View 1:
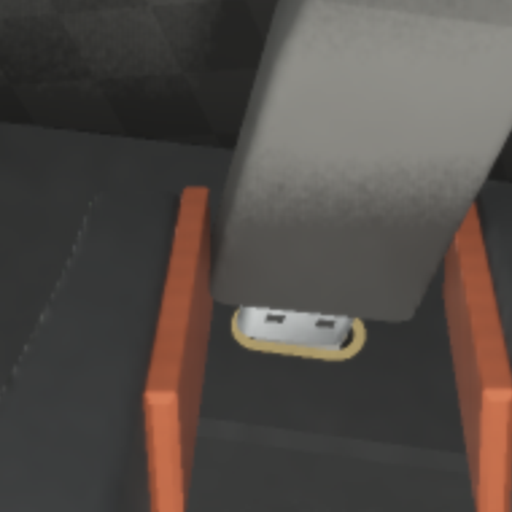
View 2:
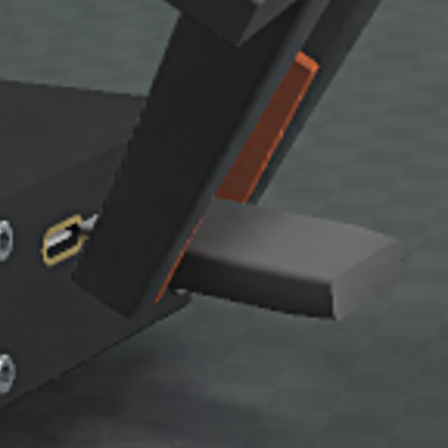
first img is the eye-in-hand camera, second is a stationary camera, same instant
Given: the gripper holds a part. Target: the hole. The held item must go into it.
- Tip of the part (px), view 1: (291, 327)
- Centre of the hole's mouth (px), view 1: (298, 329)
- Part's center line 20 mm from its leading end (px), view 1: (352, 177)
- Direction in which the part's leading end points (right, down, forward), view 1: [-0.19, 0.55, 0.81]
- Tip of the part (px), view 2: (100, 221)
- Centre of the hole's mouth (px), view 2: (63, 240)
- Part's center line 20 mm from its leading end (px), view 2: (233, 250)
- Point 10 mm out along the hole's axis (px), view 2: (137, 250)
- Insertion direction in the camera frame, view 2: [-0.86, -0.14, 0.48]
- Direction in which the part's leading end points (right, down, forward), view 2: [-0.73, -0.20, 0.65]
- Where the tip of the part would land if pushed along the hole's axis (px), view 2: (62, 216)
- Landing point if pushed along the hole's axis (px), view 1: (293, 362)

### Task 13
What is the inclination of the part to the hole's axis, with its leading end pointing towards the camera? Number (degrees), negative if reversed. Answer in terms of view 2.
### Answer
-12

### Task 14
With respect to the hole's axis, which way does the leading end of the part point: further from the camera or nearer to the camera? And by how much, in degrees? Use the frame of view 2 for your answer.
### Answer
12° further

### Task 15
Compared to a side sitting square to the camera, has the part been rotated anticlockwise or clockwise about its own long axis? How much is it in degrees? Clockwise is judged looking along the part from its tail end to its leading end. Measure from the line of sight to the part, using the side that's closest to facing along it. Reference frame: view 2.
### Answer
29° anticlockwise

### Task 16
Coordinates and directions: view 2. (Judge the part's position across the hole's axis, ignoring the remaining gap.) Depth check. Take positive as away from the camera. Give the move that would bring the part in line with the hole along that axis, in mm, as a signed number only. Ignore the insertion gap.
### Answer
+0.9

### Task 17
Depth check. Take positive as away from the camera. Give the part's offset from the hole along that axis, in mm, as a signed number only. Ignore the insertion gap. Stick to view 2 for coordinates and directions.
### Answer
-0.9

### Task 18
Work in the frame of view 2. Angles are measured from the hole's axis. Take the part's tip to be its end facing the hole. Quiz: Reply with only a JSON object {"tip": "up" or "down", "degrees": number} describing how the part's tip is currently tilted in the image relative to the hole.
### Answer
{"tip": "up", "degrees": 4}

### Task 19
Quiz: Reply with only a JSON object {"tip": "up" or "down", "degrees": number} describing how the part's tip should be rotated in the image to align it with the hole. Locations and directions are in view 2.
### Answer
{"tip": "down", "degrees": 4}

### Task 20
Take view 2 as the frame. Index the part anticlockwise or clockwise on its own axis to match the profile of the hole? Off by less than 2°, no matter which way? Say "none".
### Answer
Clockwise

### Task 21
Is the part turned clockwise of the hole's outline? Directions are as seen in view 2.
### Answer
No.

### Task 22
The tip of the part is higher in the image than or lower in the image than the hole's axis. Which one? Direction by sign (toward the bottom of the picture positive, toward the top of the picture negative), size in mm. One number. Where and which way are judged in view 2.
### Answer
-2.8

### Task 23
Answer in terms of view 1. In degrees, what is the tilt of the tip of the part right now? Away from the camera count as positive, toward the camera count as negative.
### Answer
+3°

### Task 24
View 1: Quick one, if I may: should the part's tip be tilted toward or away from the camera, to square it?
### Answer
Toward
